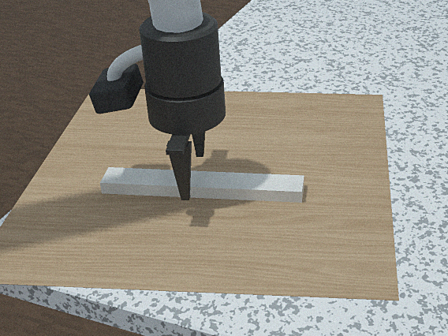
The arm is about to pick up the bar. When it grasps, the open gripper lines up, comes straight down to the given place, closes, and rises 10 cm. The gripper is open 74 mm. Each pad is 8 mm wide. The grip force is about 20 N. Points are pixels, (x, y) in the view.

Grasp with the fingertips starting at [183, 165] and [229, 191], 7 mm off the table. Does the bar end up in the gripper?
No.
